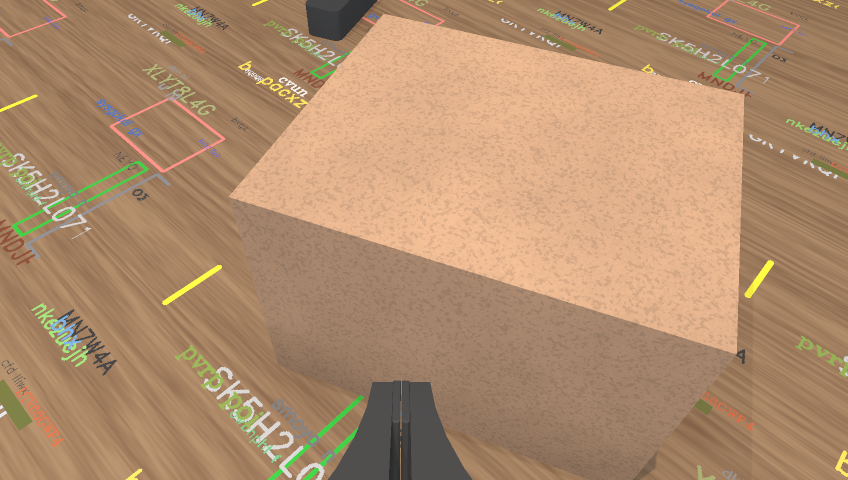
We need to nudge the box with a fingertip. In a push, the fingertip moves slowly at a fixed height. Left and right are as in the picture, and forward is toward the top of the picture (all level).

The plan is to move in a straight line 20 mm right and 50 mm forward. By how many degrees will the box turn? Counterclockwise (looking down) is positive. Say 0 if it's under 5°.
0

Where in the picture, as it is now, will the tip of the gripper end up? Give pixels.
(479, 239)

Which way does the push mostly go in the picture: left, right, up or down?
up

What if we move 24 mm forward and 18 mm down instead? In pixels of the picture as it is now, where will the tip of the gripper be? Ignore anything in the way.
(402, 356)

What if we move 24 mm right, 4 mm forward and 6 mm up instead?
(510, 381)

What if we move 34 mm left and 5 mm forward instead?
(248, 387)

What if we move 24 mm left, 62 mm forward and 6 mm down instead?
(324, 220)
